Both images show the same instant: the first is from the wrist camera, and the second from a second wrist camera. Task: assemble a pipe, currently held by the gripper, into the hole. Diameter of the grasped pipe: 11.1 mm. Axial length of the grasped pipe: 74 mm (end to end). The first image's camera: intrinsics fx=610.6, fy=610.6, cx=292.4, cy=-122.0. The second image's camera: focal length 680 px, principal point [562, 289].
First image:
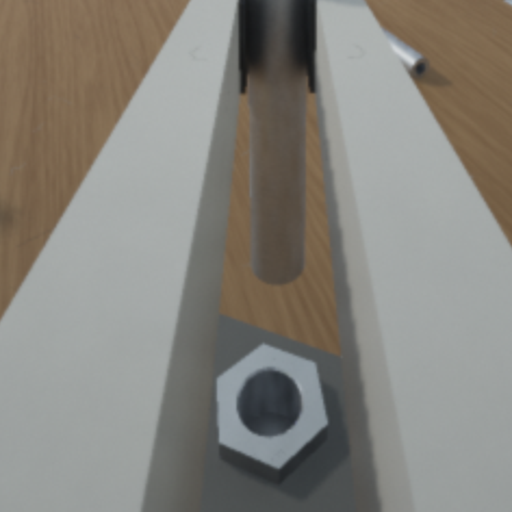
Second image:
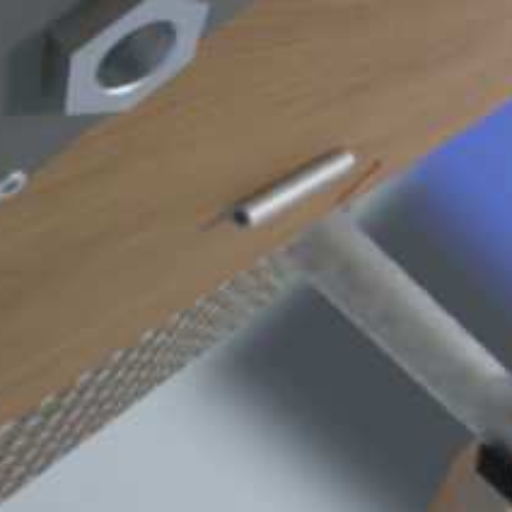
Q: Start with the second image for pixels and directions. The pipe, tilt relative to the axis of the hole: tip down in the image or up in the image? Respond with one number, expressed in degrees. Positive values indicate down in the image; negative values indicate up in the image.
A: 0.0
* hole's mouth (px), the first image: [270, 400]
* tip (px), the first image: [277, 262]
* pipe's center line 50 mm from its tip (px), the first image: [277, 36]
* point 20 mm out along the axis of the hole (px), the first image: [269, 323]
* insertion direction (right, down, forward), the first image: [0.00, 0.98, 0.21]
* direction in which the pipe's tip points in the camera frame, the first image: [0.00, 0.98, 0.21]
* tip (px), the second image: [311, 232]
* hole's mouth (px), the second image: [139, 57]
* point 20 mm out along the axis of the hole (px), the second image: [245, 158]
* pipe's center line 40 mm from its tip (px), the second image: [494, 405]
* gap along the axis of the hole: 34.3 mm
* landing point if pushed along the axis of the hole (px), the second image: [135, 66]
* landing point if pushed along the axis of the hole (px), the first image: [278, 396]
